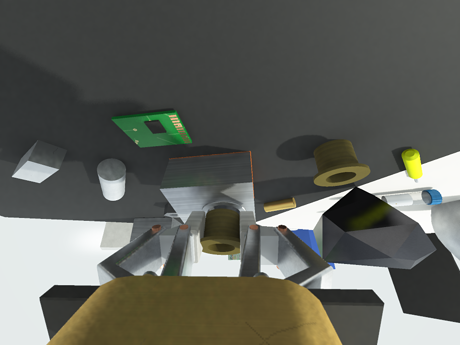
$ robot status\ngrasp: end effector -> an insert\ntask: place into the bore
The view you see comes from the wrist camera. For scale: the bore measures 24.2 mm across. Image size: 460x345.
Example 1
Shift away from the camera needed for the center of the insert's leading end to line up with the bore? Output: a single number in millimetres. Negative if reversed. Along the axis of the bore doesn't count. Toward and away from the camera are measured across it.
+4.6

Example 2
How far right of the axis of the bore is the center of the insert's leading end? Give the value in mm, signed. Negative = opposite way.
-0.7

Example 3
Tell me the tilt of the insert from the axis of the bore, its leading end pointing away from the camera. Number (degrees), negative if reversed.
-2.4
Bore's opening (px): (223, 213)
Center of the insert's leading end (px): (222, 216)
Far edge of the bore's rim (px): (223, 221)
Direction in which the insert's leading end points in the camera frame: [0.02, -0.78, 0.63]
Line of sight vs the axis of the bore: 61.4°

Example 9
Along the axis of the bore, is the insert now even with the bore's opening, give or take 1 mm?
No
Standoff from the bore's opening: 4.5 mm
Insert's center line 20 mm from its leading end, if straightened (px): (221, 246)
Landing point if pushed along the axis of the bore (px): (223, 210)
